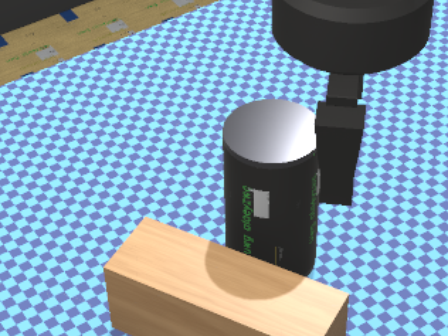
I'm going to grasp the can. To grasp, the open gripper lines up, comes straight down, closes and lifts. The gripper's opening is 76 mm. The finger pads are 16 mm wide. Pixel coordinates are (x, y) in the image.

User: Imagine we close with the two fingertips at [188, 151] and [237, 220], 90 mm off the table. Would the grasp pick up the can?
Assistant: No
